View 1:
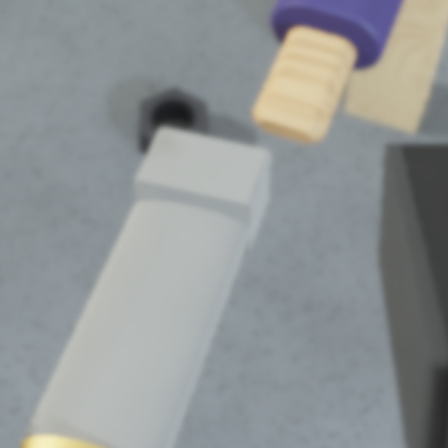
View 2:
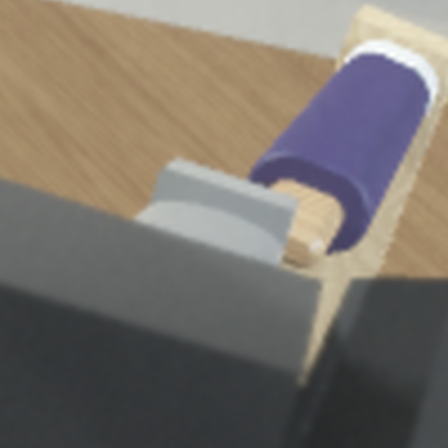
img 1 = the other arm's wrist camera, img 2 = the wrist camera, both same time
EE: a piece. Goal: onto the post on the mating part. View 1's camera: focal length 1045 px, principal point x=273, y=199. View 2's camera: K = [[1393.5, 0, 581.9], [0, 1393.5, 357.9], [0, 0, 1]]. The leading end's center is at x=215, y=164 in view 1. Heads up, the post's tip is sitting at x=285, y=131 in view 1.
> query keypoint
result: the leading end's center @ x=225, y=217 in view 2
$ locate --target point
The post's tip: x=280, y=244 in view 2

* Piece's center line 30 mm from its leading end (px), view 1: x=137, y=349
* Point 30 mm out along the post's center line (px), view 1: x=205, y=316
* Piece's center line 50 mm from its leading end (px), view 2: x=158, y=310
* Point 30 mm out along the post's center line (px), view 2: x=222, y=331
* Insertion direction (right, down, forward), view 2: [0.00, -0.38, 0.93]
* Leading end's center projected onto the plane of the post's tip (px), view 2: x=248, y=190
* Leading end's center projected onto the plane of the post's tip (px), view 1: x=246, y=97

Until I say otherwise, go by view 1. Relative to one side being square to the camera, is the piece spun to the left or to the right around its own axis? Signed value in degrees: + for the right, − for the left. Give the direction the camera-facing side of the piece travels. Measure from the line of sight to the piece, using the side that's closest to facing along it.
-15

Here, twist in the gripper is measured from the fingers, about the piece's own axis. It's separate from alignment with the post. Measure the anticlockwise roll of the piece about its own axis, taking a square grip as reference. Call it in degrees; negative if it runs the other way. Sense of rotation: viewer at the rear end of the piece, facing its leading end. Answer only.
-19

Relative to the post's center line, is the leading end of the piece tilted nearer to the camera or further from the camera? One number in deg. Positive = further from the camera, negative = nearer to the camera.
11

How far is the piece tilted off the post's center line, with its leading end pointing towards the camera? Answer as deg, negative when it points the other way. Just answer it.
-11

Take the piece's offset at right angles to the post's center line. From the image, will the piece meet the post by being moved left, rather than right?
No

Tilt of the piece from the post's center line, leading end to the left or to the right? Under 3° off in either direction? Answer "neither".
neither

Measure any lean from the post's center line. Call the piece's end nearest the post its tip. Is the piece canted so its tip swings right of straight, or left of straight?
Left

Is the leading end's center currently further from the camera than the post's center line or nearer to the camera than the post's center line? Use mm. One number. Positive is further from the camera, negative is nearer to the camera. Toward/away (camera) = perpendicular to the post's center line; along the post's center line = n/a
-4

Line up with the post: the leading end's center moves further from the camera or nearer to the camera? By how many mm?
Further, 4 mm
